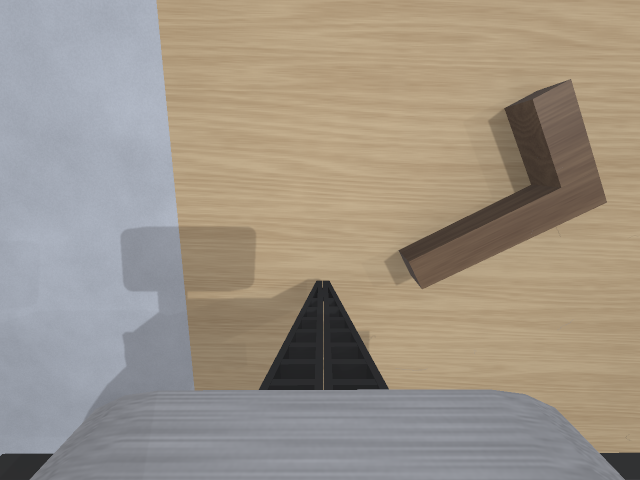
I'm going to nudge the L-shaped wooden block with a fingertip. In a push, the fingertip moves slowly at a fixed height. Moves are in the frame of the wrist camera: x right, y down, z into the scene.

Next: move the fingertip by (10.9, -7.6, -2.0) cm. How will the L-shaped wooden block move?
It slides, and turns clockwise by about 20° (seen from above).

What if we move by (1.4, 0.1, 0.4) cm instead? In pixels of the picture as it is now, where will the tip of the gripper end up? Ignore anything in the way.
(350, 293)

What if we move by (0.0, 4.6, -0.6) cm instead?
(323, 389)
